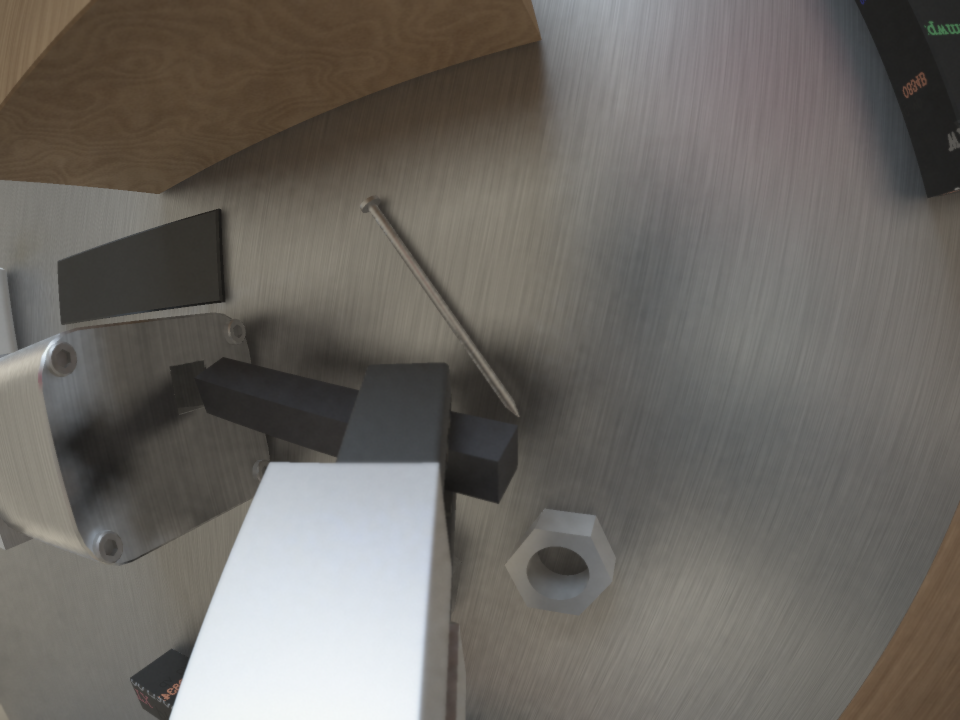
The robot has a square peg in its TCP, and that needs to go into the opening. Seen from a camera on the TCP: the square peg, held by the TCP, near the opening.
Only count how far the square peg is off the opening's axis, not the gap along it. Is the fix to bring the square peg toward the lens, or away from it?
Toward the lens, 3.3 mm.

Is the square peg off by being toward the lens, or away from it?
Away from the lens, 3.3 mm.

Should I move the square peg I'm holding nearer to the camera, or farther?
I should move it nearer.

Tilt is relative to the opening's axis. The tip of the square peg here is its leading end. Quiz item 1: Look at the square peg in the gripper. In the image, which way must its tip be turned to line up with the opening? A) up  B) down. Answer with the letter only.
B

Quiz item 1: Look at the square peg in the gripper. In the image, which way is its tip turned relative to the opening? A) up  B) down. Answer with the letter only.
A

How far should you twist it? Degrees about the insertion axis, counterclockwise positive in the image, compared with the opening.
-22

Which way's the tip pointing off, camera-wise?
Away from the camera.

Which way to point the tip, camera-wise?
Toward the camera.
